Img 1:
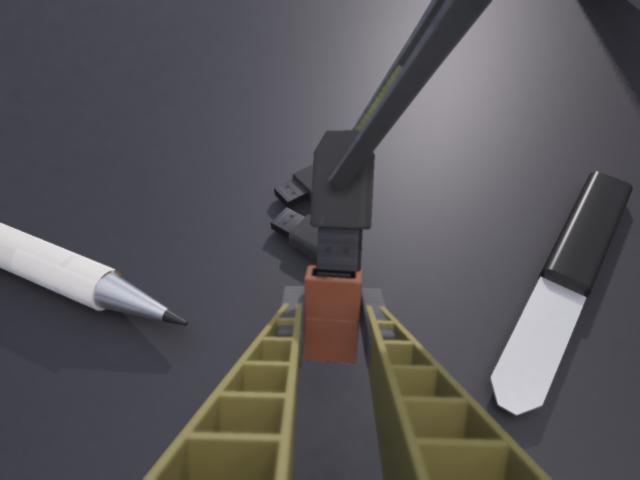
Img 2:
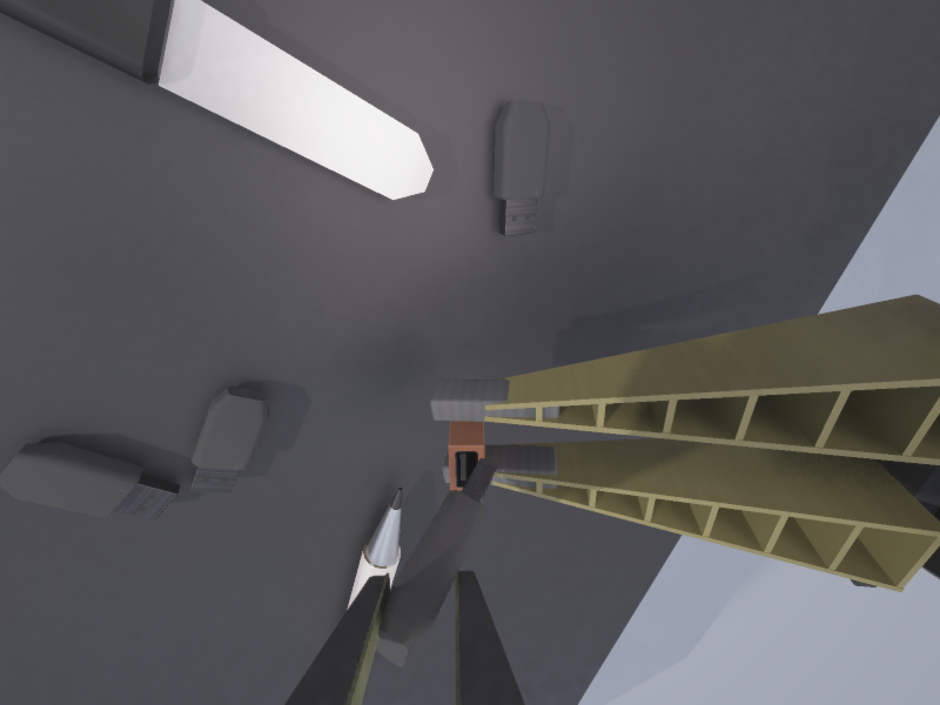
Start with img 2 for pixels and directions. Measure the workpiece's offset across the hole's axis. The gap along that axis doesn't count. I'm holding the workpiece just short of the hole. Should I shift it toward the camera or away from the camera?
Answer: I should shift it away from the camera.
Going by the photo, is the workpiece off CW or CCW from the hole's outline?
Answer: It's off 14° CW.
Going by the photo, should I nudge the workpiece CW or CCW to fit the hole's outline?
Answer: Nudge it 14° CCW.
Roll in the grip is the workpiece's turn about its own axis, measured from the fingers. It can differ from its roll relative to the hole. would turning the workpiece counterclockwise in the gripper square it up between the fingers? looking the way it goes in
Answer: yes
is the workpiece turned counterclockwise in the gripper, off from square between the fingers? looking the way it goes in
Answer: no
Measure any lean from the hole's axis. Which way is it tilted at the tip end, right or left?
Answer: right
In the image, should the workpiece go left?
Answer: Yes
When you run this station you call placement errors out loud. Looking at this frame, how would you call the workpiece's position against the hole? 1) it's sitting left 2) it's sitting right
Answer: 2
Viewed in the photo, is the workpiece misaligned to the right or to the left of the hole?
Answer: Right
